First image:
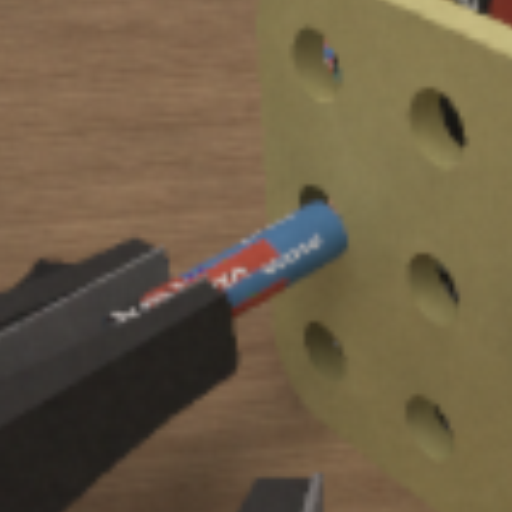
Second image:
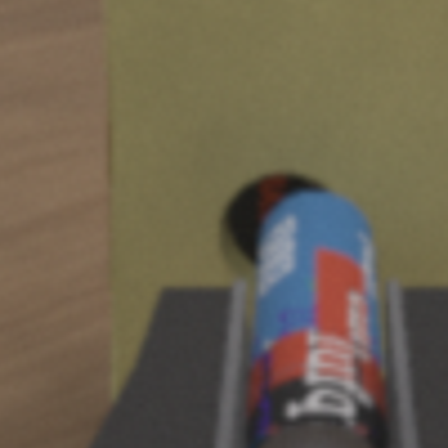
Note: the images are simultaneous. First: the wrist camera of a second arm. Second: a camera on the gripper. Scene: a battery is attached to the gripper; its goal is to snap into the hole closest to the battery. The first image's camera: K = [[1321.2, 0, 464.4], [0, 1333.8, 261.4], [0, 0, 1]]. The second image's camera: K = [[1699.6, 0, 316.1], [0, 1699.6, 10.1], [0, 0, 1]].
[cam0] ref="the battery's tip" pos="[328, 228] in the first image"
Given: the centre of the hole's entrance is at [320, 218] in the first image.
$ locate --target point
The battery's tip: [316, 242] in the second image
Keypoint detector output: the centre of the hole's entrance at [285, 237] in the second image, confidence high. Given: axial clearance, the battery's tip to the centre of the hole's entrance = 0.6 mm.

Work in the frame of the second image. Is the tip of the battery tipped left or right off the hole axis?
left

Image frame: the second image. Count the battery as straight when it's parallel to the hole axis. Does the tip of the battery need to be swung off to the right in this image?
Yes.

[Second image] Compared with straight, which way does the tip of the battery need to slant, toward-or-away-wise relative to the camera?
Away from the camera
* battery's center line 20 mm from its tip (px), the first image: [240, 279]
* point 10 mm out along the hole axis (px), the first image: [275, 238]
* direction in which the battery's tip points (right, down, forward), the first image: [0.68, -0.44, 0.59]
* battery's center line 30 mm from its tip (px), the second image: [316, 391]
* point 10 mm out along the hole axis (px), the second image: [276, 272]
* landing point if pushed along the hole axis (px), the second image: [316, 241]
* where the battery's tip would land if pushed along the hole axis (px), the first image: [331, 227]
